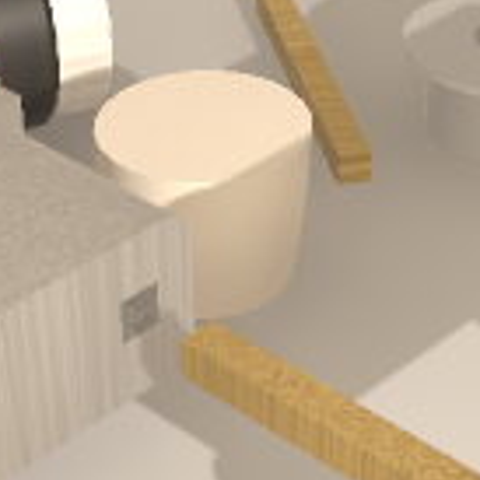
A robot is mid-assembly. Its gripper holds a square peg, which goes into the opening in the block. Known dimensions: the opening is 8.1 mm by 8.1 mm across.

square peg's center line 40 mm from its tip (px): (396, 466)
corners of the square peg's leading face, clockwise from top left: (180, 340), (212, 319), (213, 355), (181, 376)
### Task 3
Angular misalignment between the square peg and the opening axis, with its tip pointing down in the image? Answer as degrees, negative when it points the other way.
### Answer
0
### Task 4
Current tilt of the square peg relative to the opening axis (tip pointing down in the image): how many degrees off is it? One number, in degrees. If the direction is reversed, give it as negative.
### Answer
0
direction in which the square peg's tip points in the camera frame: [-0.69, -0.47, 0.55]
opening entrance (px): (140, 312)
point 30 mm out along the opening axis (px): (277, 394)
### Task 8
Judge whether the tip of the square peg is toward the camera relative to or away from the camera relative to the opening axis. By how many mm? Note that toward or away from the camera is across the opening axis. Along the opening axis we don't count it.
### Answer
0 mm
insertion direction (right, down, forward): [-0.69, -0.47, 0.55]
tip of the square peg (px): (197, 348)
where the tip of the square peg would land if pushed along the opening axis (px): (140, 314)
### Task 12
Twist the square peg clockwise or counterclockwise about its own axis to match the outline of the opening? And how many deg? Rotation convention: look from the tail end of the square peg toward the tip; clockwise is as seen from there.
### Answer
Hard to tell from this view: somewhere between 21° clockwise and 10° counterclockwise. I'd look again from closer, or from another side.
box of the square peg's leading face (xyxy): [180, 319, 213, 376]
